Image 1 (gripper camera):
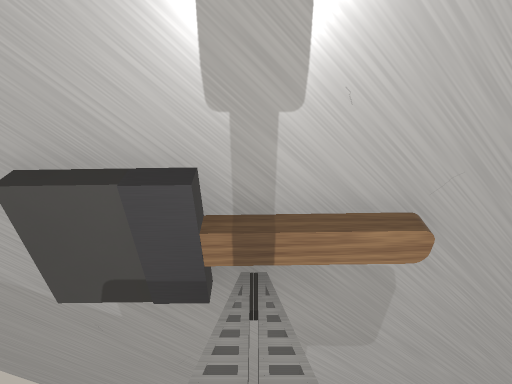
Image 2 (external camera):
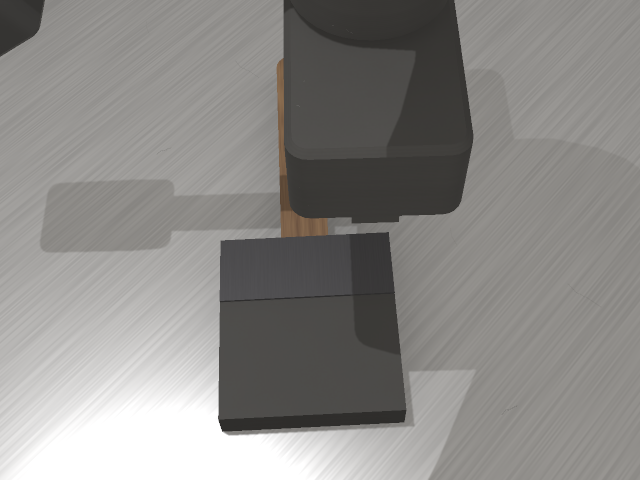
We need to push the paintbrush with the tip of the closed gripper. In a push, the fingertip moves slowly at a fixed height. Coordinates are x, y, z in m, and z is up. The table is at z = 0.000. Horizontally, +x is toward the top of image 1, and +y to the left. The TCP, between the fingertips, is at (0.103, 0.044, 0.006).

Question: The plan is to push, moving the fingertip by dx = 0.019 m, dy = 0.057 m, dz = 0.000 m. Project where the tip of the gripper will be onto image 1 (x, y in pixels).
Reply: (122, 247)

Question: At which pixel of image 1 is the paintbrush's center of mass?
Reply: (183, 241)

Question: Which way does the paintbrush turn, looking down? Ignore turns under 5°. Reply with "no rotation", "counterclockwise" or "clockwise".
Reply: clockwise
